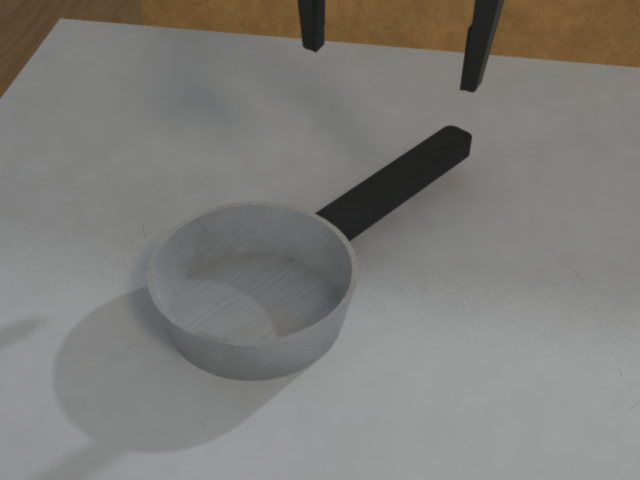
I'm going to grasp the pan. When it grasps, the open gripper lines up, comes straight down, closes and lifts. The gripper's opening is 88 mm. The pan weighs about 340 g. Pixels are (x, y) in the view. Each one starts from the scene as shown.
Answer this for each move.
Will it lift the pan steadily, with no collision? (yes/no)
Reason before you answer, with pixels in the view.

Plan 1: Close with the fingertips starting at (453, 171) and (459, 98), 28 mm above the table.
Way in: clear.
The fingers overlap it by 3 mm from their tips.
They meet a corner or a slope.
That's too steep for friction to hold.
Answer: no

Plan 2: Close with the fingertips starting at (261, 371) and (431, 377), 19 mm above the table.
Way in: a finger hits the pan at (261, 344).
Answer: no
